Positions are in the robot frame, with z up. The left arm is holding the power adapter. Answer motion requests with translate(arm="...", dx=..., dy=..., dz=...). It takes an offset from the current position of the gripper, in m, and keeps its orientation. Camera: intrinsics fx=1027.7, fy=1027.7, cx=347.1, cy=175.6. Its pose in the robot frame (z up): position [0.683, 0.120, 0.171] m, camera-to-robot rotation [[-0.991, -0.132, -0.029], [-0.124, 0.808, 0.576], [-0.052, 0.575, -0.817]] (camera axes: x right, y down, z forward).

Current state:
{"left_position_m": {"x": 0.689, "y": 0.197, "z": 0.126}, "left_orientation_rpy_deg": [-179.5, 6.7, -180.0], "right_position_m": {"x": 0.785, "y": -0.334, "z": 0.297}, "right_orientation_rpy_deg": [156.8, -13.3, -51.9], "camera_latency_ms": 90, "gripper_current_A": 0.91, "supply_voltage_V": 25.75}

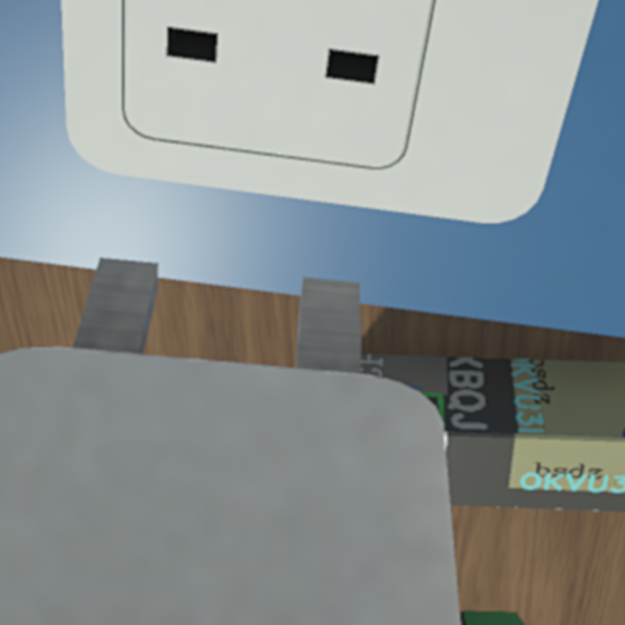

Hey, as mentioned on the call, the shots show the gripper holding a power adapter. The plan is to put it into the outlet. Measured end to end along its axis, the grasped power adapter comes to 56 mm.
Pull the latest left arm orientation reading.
[-179.5, 6.7, -180.0]
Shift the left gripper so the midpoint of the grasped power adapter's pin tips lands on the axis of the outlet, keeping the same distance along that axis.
translate(arm="left", dx=0.000, dy=-0.007, dz=0.000)
